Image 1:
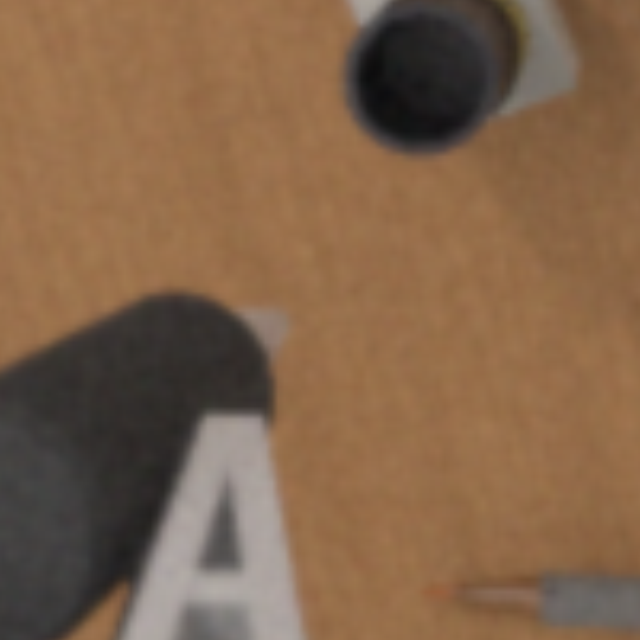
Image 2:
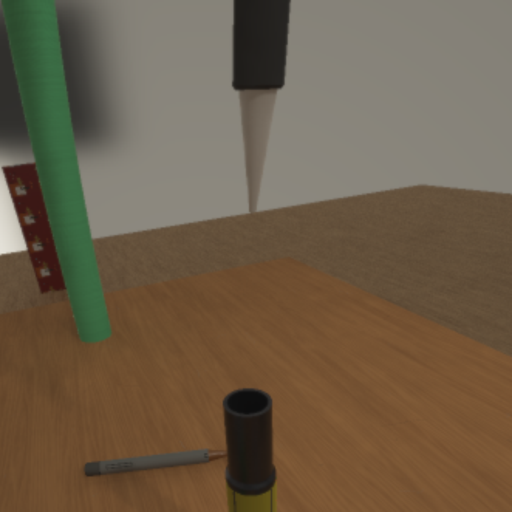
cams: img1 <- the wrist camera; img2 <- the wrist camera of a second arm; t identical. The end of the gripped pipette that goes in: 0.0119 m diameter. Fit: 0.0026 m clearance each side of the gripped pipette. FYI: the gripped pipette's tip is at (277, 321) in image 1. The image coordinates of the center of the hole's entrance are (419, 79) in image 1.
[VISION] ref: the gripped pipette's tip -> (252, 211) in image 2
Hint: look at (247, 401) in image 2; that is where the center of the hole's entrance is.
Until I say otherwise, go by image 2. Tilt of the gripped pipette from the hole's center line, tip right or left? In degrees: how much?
4.2° left
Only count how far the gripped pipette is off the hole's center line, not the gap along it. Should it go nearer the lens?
Yes
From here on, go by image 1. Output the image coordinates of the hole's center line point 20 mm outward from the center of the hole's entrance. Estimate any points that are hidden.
(405, 94)
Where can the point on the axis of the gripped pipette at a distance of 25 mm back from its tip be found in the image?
(213, 365)
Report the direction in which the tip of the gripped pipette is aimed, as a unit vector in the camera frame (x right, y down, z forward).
[0.07, -0.28, 0.96]
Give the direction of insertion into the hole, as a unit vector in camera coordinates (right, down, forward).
[0.01, -0.34, 0.94]
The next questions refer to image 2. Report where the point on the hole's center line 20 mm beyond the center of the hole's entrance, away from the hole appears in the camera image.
(245, 359)
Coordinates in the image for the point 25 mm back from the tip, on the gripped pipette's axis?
(256, 129)
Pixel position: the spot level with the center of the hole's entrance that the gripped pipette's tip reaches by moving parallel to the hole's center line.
(257, 378)
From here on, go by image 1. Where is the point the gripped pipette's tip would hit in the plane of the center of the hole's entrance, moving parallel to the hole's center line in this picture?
(360, 207)
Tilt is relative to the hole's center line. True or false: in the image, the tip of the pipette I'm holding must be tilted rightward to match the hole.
False
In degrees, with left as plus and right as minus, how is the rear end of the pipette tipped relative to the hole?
+3.5°
